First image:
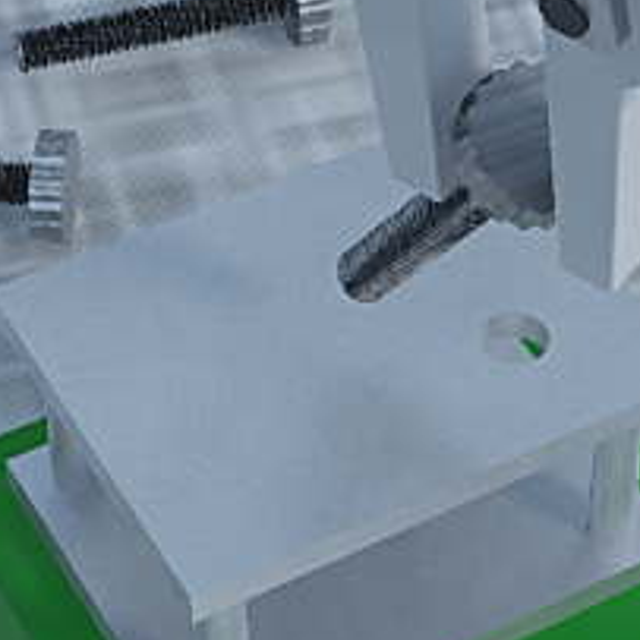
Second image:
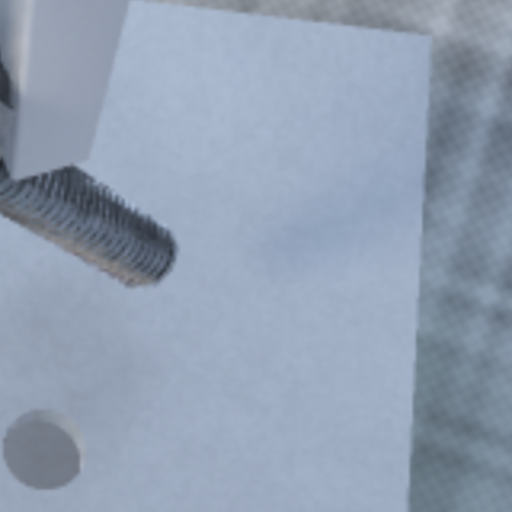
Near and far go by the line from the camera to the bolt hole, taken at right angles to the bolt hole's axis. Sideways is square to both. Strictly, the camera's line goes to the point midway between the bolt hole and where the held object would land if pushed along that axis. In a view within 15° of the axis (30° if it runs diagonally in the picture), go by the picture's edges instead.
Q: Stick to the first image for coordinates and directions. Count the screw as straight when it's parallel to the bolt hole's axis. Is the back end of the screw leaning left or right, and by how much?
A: Right, 22.3°

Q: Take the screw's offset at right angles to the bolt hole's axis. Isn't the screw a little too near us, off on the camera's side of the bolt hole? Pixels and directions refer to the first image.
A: Yes

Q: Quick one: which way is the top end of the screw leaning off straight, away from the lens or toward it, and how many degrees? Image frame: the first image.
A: Toward the lens, 25.1°

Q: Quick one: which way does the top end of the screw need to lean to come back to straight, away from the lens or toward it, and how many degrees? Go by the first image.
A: Away from the lens, 25.1°

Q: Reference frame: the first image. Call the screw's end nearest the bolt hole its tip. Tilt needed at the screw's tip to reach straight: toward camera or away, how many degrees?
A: Toward, 25.1°

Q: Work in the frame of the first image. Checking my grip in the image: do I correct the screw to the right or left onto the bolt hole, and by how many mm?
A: Right, 15.1 mm

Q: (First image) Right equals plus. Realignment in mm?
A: 15.1 mm
